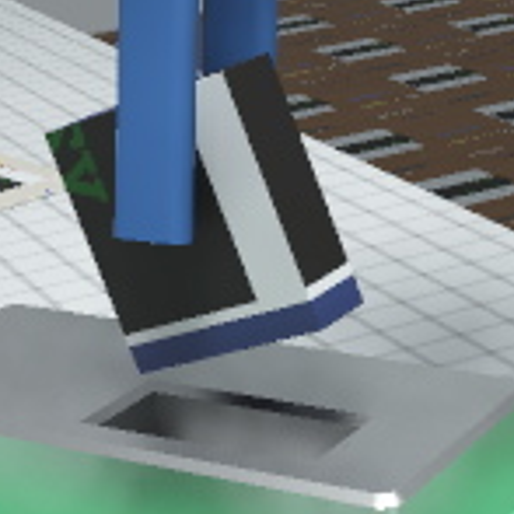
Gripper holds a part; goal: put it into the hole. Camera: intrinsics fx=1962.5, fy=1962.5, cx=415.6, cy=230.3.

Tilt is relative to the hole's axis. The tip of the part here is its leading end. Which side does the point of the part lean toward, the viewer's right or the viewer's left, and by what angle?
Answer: The viewer's right, 15°
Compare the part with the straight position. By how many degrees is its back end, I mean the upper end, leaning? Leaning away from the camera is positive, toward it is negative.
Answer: +12°
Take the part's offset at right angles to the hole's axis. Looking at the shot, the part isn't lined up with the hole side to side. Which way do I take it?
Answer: Left
